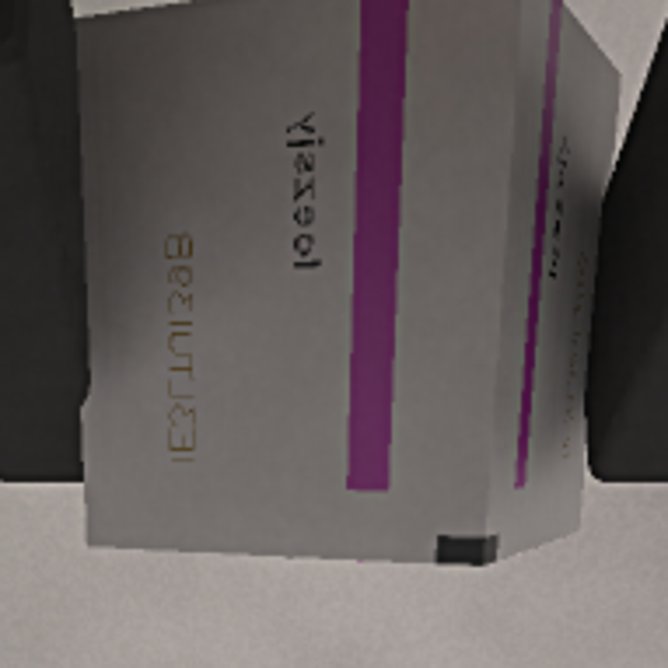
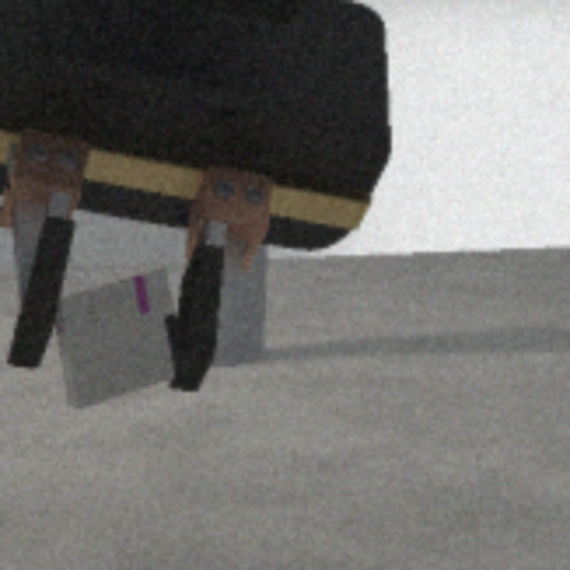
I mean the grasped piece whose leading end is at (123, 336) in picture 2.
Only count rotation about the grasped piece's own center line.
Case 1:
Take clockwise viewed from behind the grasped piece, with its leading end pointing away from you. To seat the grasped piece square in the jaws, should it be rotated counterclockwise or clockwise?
counterclockwise
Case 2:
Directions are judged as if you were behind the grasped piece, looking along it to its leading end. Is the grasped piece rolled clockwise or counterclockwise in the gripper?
clockwise
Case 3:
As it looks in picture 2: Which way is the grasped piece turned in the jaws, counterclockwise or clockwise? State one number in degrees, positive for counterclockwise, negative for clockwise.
25
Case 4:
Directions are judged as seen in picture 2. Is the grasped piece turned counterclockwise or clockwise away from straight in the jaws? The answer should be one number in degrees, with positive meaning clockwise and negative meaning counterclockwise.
-25
